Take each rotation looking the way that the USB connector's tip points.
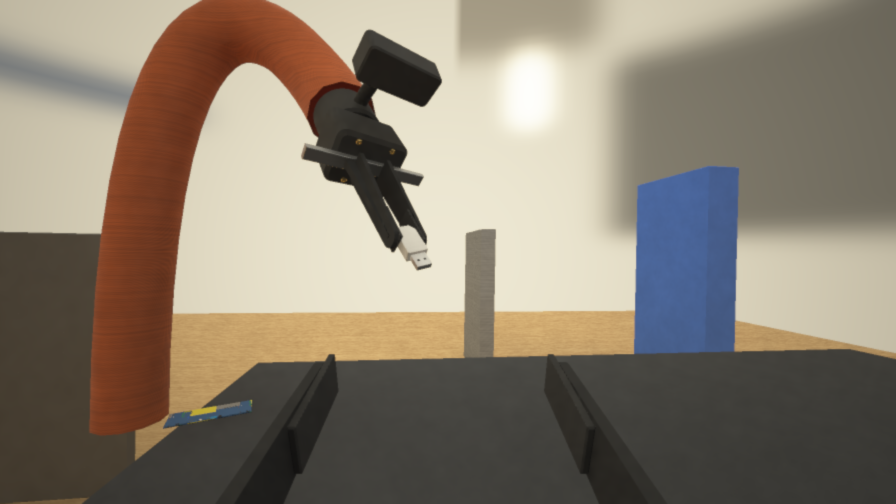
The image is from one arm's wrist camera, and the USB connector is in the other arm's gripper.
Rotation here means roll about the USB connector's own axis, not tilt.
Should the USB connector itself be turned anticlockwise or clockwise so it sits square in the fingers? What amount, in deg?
anticlockwise, 16°
